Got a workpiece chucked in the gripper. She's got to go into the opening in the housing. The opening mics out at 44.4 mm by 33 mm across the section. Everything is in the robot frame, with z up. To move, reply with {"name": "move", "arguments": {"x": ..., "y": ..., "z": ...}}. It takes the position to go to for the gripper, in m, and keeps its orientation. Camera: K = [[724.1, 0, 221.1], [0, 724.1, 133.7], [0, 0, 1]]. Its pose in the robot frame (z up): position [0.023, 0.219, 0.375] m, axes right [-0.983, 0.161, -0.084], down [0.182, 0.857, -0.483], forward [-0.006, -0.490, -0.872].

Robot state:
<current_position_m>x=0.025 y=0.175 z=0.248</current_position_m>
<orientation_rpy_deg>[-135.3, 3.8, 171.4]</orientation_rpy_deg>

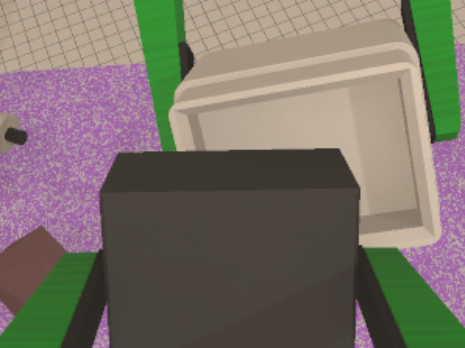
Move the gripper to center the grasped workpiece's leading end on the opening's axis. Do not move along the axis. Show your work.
Now at x=0.025 y=0.175 z=0.248
Move by x=-0.016 y=-0.002 z=0.006
x: 0.025 - 0.016 = 0.009
y: 0.175 - 0.002 = 0.173
z: 0.248 + 0.006 = 0.254
=> {"name": "move", "arguments": {"x": 0.009, "y": 0.173, "z": 0.254}}
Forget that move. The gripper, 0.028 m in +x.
{"name": "move", "arguments": {"x": 0.053, "y": 0.175, "z": 0.248}}
